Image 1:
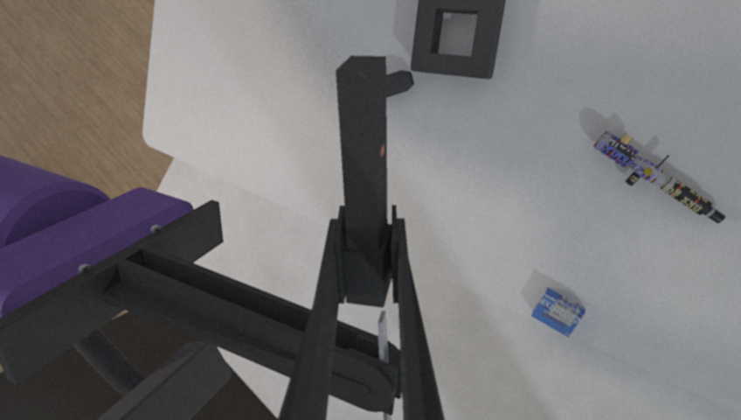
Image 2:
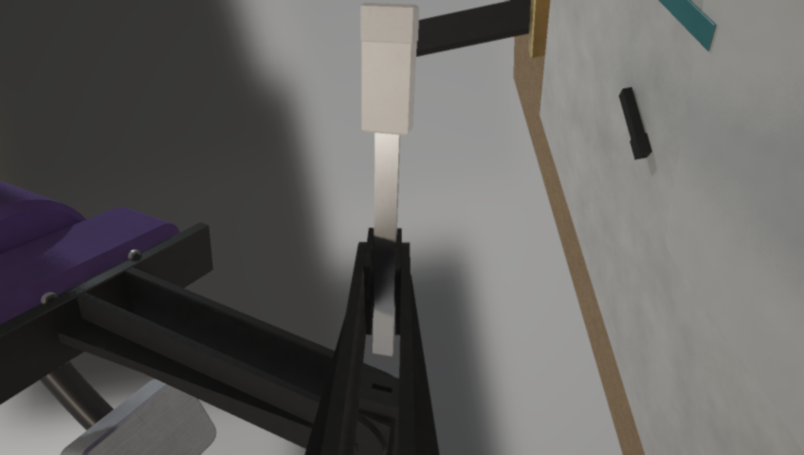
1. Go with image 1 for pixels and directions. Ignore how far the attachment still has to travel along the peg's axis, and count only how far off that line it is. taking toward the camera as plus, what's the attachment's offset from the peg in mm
-1 mm

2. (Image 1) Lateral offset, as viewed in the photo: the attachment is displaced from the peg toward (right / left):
Left

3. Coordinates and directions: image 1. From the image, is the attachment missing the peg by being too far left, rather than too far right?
Yes

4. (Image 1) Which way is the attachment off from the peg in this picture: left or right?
left

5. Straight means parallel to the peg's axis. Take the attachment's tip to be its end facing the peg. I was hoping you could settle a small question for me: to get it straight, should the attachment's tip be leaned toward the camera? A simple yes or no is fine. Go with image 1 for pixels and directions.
Yes

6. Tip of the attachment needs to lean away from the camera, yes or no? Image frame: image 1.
No

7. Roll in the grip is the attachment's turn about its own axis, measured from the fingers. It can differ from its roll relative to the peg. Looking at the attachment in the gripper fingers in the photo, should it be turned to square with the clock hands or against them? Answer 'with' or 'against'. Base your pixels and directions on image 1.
against

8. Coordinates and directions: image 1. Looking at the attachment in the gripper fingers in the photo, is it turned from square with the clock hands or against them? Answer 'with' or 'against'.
with
